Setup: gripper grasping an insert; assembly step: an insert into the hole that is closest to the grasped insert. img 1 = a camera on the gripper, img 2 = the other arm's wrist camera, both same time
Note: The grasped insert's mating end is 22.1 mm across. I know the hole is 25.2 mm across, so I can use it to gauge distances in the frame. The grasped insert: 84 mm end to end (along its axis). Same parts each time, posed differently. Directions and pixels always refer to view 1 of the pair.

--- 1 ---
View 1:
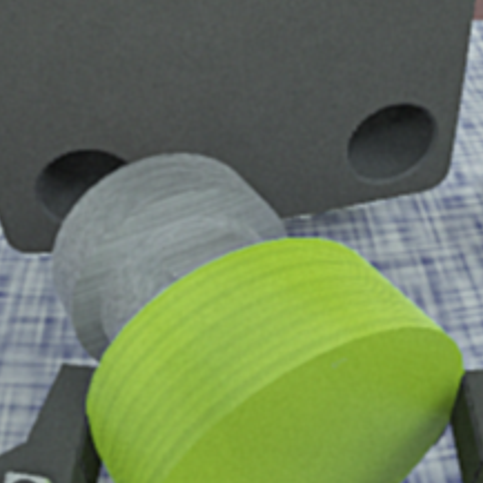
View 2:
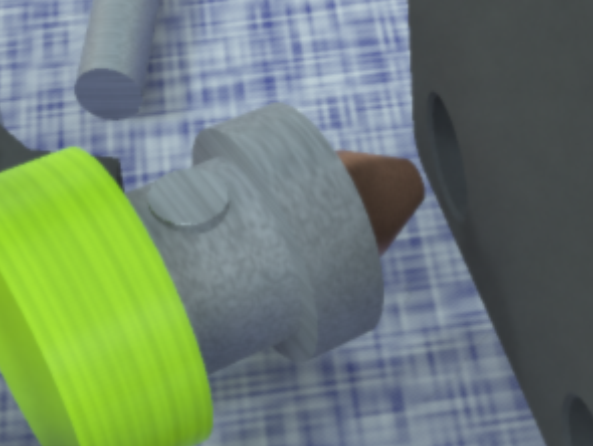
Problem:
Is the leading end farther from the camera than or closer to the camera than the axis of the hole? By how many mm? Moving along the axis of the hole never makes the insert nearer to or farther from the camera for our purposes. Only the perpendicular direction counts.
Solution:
Closer, 6.1 mm

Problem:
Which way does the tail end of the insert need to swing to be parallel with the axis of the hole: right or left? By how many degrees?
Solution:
Left, 16°

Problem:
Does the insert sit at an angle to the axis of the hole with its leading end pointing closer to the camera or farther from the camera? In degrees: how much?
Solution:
Farther, 7°
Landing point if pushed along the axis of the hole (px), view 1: [121, 171]

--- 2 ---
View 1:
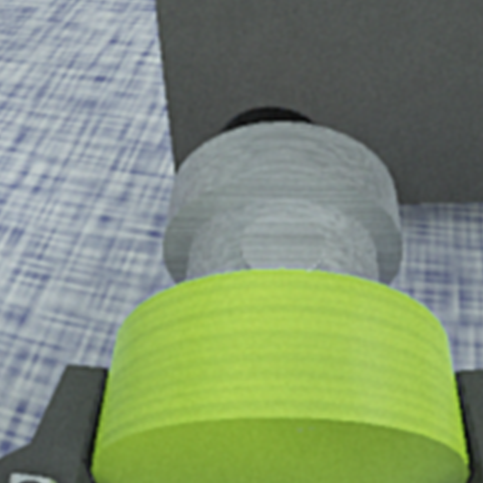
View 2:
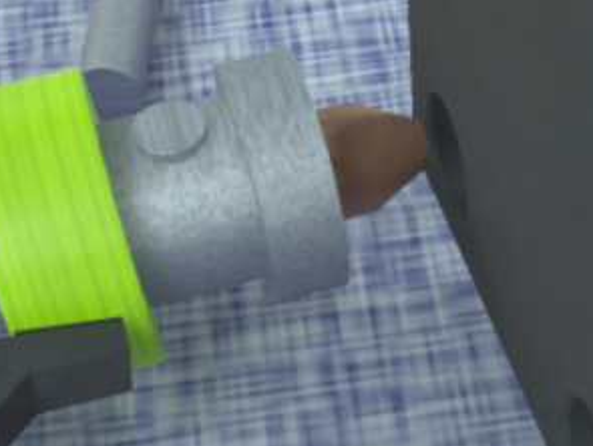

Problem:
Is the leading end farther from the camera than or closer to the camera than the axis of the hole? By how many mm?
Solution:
Closer, 8.8 mm

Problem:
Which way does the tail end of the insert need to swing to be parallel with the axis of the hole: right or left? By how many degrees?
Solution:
0°

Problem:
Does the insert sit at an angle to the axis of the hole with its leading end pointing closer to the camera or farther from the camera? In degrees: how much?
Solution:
0°
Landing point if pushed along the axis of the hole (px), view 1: [284, 122]

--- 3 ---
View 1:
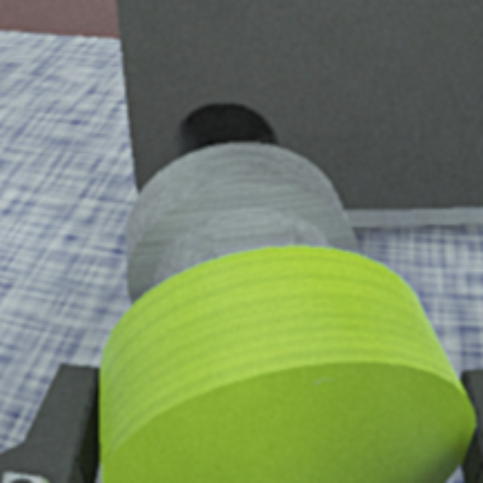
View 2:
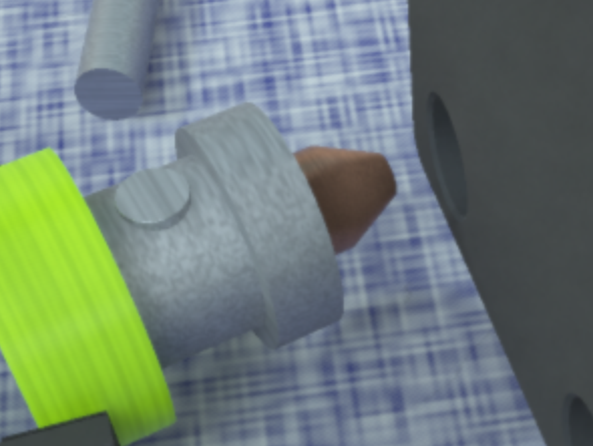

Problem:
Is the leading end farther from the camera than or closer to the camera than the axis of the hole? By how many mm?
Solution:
Farther, 0.5 mm

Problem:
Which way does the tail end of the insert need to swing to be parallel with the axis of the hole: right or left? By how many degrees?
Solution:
Left, 12°
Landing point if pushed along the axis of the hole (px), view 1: [226, 149]

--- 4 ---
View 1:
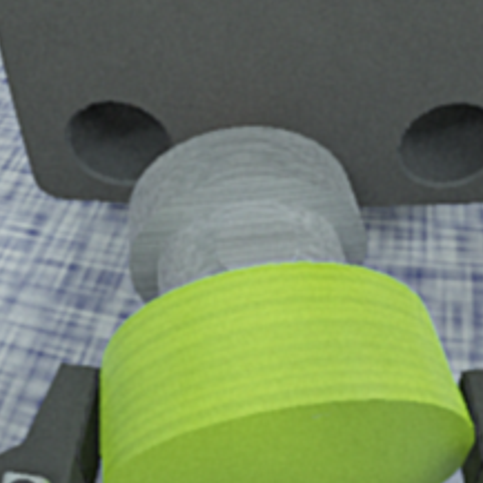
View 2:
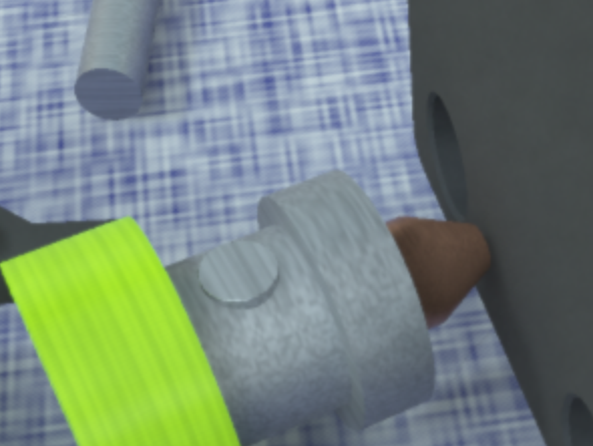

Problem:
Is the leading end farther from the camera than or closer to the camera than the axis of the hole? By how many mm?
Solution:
Closer, 8.3 mm

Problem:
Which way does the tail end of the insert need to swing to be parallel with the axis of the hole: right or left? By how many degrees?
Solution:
Left, 10°

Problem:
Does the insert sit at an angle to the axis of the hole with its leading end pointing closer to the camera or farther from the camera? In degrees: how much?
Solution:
Farther, 3°
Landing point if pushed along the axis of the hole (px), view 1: [229, 141]

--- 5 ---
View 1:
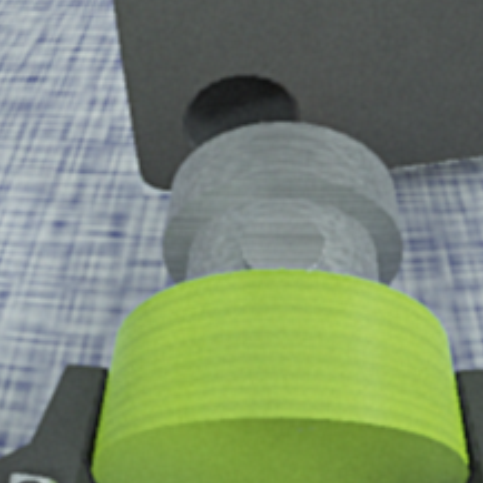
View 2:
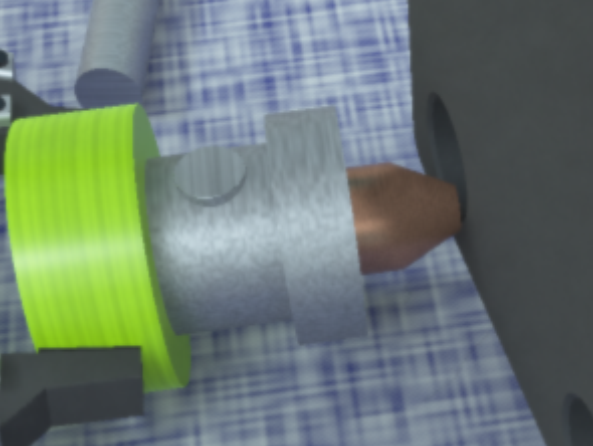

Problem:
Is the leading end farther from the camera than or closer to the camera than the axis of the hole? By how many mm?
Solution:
Farther, 6.3 mm

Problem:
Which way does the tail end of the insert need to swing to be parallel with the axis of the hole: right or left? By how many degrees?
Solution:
Right, 9°
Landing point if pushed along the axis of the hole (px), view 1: [283, 135]

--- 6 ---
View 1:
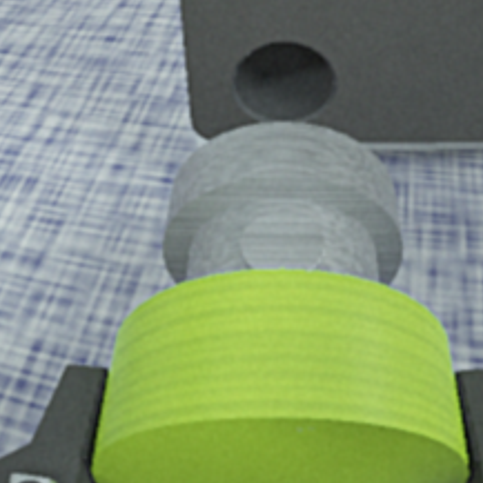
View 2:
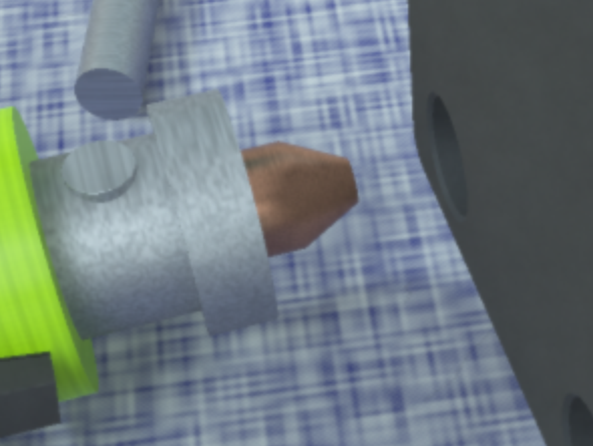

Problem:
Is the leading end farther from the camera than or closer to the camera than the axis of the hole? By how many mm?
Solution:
0.0 mm

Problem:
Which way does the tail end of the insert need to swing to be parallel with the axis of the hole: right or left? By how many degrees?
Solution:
0°

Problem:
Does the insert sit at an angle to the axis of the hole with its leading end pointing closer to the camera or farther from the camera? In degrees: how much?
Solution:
0°
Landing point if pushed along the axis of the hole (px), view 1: [284, 85]
